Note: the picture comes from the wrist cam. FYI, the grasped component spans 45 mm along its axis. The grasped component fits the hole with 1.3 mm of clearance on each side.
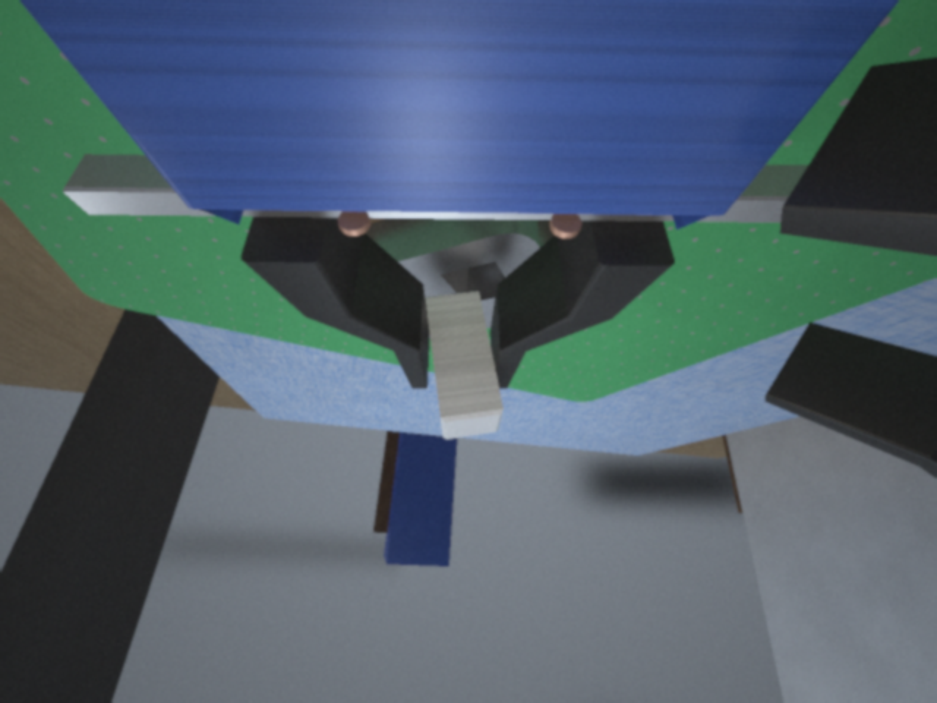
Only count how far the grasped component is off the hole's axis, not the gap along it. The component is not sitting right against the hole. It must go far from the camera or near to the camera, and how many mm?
Near to the camera, by 2.9 mm.

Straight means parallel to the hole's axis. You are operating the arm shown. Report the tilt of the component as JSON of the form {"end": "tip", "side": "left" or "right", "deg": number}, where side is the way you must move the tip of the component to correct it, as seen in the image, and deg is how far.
{"end": "tip", "side": "right", "deg": 12}

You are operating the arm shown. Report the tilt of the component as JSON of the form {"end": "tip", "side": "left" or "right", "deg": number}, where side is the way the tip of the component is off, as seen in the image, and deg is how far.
{"end": "tip", "side": "left", "deg": 12}

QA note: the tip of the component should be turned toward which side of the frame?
Right

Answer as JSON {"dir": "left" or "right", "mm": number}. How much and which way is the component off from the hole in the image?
{"dir": "left", "mm": 9.1}

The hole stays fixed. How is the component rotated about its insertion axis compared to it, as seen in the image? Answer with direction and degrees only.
clockwise 27 degrees

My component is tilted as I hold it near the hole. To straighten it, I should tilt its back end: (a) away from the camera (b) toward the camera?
a

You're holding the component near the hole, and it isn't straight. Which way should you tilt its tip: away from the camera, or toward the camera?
toward
